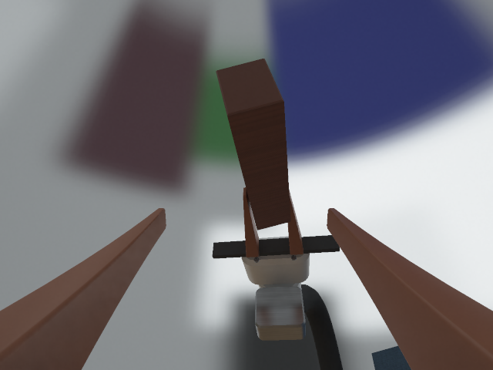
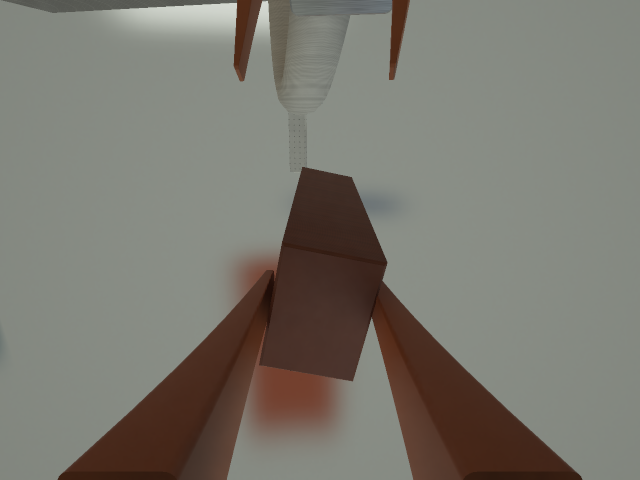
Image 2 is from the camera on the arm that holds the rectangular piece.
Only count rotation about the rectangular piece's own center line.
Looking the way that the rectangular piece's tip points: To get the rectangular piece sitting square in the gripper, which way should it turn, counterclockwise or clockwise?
counterclockwise
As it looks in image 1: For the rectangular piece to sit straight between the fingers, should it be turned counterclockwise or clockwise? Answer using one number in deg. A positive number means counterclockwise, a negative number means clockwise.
-12
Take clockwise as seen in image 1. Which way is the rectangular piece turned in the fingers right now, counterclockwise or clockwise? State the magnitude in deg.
12° counterclockwise
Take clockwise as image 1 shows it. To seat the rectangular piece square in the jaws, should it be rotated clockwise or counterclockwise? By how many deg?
12° clockwise
